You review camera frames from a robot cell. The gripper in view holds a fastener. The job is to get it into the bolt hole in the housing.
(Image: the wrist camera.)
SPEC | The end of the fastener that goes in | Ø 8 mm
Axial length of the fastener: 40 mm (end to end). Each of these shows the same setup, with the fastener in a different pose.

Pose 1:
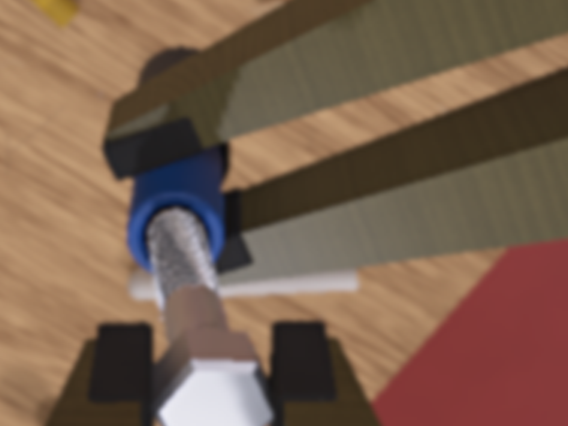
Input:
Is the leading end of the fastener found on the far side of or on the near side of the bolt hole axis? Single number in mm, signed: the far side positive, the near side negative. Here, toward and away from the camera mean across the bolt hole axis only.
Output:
-1.6
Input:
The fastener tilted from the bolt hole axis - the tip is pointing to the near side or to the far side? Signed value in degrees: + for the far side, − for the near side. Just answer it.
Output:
0.6

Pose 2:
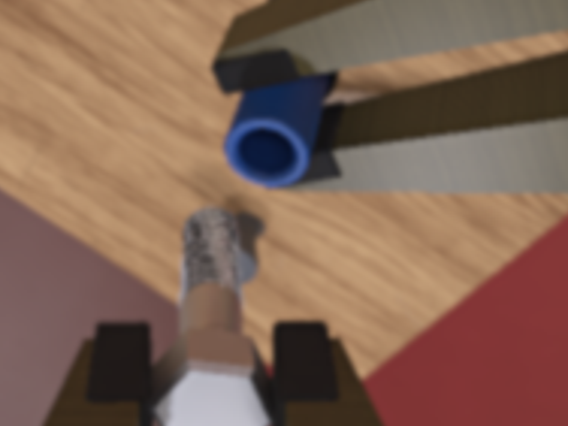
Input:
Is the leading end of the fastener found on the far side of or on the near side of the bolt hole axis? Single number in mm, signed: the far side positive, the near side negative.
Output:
-5.2
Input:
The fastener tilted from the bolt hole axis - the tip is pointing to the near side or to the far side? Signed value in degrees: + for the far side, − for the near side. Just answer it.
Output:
13.9

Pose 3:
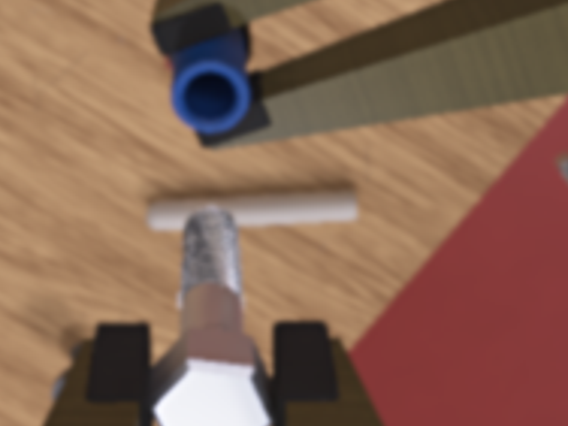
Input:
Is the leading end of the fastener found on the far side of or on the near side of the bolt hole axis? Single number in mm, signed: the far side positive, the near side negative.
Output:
0.0
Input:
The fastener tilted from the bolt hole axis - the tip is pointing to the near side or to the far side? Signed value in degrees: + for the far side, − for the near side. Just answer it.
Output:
0.0

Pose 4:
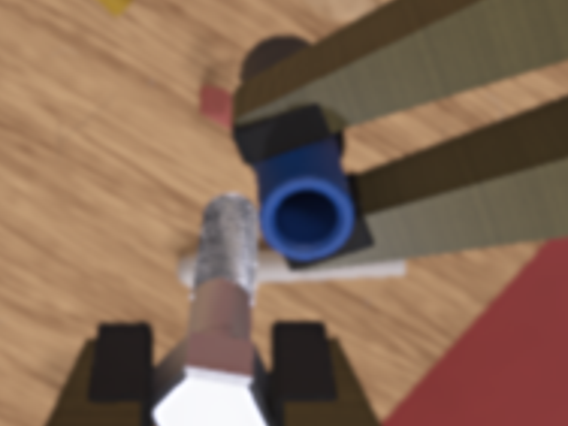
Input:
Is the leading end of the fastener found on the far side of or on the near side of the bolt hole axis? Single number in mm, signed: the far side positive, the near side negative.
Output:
-6.1
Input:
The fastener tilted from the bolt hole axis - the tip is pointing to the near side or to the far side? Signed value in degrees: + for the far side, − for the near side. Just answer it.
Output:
-4.1

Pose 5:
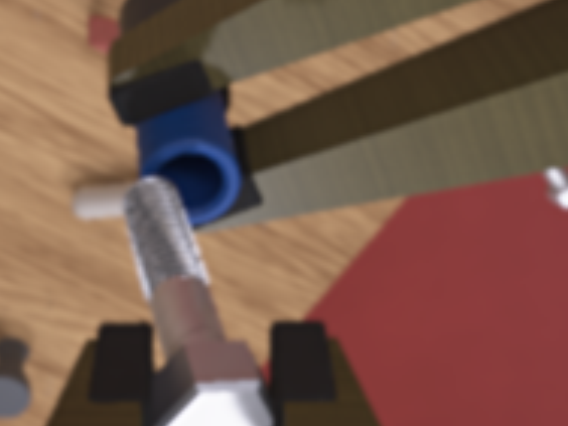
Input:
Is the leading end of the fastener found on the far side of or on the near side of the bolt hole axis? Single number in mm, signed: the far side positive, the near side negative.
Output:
0.9
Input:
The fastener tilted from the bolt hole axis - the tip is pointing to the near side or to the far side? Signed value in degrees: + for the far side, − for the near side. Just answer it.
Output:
-7.6

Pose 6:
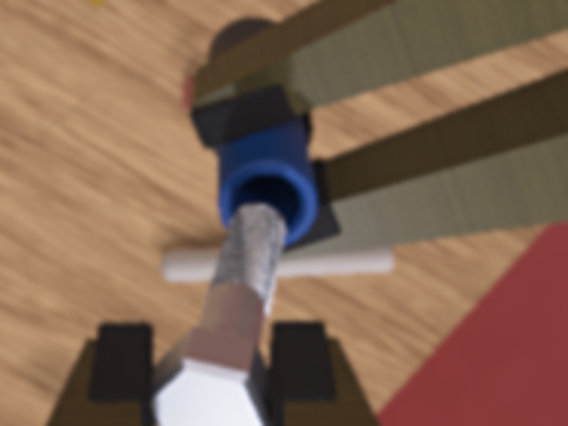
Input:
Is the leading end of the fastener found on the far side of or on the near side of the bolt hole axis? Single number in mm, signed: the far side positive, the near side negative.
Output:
2.8
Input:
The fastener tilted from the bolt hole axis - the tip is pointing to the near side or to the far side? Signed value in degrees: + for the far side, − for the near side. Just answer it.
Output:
-0.3

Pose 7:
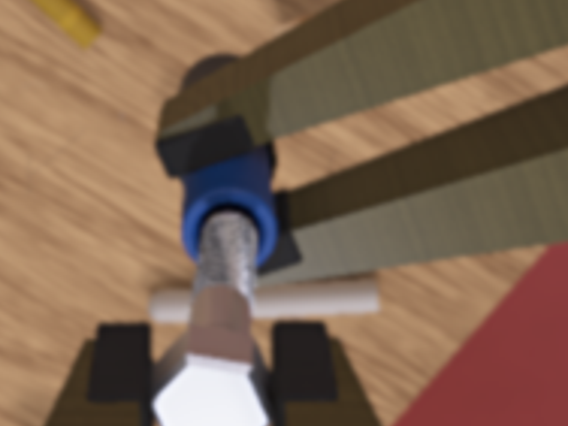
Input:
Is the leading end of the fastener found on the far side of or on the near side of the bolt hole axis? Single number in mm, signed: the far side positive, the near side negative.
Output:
-1.4
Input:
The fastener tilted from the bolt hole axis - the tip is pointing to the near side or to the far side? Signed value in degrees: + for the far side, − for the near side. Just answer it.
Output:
0.0

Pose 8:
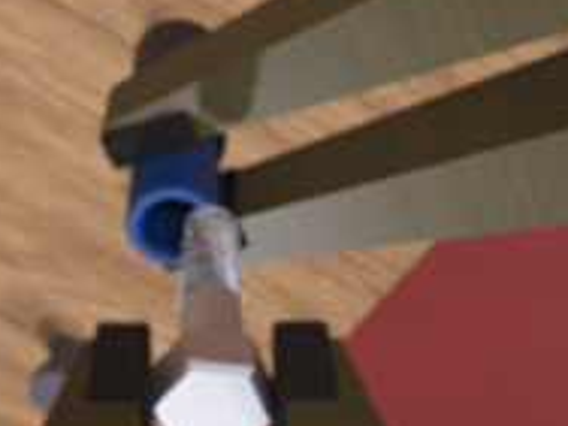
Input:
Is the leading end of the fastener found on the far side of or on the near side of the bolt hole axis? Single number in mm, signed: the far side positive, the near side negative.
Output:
-3.5
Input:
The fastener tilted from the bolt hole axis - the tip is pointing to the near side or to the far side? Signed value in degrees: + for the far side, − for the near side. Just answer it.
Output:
4.8
